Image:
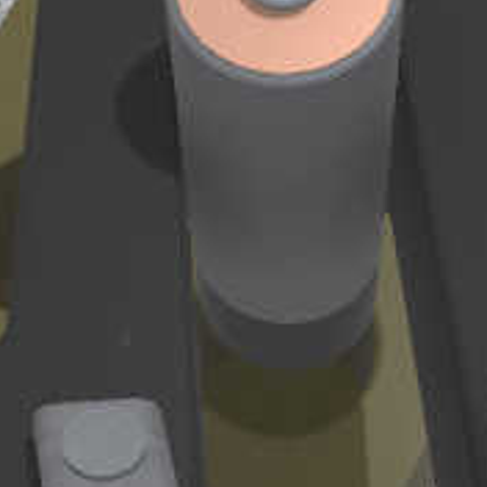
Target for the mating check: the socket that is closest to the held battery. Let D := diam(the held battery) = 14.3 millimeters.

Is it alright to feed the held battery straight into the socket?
Yes. It's lined up and straight, so guide it straight in.
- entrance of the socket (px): (279, 340)
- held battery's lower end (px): (287, 288)
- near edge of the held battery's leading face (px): (288, 371)
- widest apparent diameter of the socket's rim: 195 px
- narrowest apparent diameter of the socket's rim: 182 px
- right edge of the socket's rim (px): (377, 340)
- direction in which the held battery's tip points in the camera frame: [0.13, 0.46, 0.88]
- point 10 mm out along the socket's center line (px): (278, 298)
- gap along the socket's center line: 11 mm
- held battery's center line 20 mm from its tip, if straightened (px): (286, 187)
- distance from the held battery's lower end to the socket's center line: 1 mm
